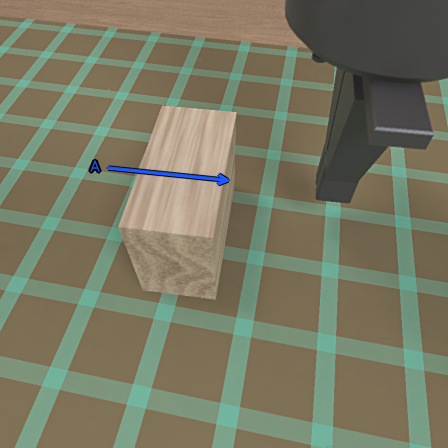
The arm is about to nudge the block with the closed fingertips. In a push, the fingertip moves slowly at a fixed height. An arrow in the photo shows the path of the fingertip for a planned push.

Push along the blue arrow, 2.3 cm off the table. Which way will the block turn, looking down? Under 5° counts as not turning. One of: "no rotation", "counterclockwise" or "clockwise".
clockwise
